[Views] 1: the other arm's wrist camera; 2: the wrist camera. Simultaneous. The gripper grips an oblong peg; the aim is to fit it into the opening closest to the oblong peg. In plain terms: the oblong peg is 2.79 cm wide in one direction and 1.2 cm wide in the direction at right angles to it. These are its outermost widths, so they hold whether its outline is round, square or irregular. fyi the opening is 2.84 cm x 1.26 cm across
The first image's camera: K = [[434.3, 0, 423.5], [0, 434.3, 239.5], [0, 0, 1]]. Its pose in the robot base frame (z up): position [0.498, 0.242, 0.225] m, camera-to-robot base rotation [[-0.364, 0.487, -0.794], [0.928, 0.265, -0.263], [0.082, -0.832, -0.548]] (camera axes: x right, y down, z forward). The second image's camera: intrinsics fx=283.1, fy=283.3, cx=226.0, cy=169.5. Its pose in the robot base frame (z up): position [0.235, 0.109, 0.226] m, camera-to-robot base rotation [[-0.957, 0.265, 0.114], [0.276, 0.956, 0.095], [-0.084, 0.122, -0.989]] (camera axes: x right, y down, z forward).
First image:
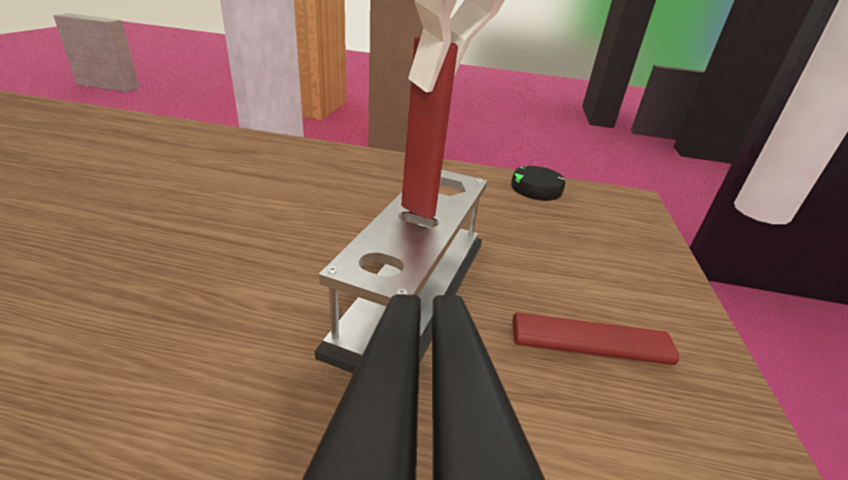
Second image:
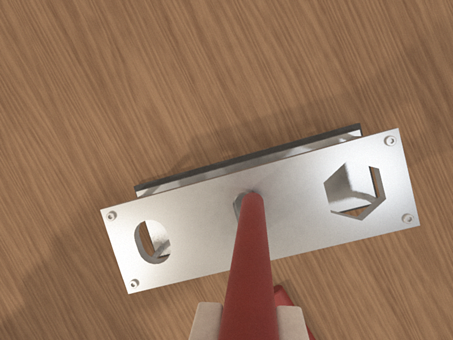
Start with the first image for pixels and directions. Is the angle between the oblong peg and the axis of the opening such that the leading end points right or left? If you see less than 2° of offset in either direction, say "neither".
neither
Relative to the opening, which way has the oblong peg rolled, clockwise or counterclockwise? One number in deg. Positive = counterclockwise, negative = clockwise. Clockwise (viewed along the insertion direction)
-16
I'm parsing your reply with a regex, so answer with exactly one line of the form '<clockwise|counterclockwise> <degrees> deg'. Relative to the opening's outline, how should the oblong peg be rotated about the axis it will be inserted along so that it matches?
counterclockwise 16 deg
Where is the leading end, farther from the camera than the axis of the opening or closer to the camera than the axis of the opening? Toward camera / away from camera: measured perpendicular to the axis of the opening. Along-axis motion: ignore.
Farther
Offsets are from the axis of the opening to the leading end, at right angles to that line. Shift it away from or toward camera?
Toward
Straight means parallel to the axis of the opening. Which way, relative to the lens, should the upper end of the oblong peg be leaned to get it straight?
Away from the lens
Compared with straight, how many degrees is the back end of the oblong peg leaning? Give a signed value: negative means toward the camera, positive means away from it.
-2°
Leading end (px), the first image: (418, 210)
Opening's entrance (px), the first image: (418, 219)
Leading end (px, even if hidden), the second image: (252, 216)
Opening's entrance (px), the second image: (249, 217)
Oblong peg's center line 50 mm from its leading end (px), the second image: (251, 258)
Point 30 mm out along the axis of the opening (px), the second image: (249, 236)
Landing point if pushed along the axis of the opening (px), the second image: (252, 213)
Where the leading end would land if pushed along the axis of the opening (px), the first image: (417, 217)
